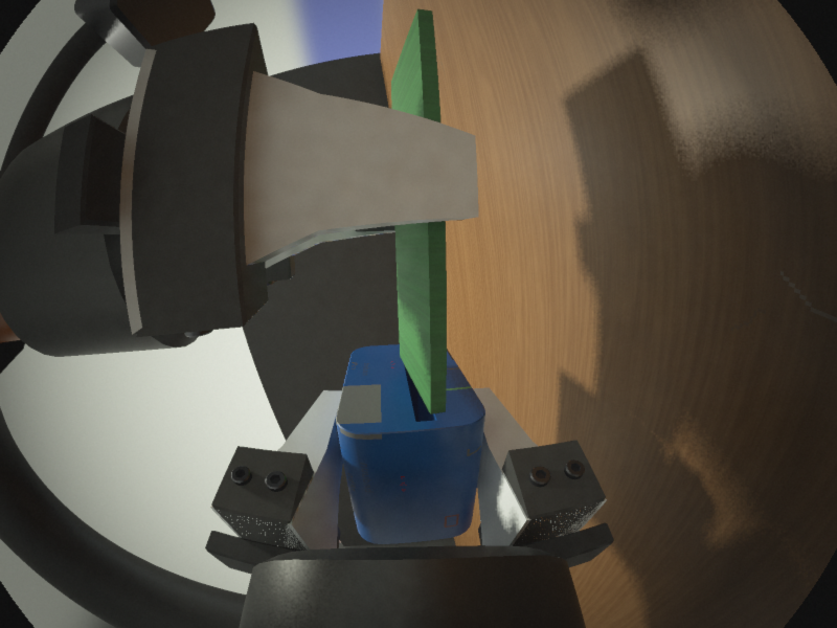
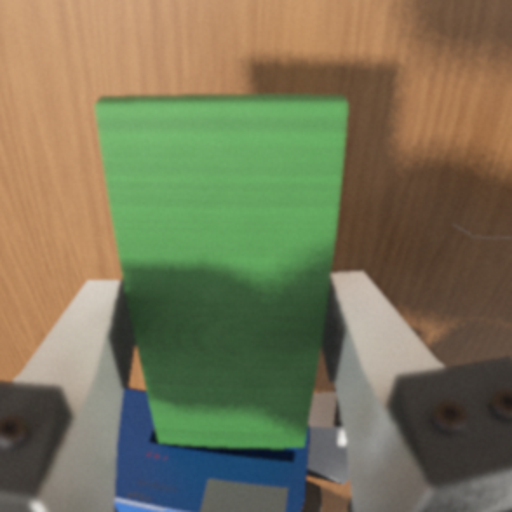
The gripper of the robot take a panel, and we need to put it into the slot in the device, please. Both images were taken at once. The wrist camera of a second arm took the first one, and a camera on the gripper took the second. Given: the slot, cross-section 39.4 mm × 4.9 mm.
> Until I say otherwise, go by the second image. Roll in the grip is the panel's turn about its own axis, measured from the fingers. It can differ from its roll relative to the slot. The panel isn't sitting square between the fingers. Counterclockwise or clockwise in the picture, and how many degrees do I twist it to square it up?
Counterclockwise, 4.7°

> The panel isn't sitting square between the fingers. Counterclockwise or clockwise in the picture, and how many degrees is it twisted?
Clockwise, 4.7°

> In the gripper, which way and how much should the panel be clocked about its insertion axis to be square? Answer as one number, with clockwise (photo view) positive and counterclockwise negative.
-4.7°

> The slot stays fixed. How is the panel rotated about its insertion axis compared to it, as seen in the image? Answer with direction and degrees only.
counterclockwise 6.6 degrees

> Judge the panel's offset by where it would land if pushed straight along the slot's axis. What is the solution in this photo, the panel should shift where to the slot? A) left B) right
A

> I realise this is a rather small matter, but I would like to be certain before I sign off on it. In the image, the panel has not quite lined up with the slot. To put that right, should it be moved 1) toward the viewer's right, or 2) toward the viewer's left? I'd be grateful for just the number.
2

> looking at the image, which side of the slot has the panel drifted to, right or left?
right
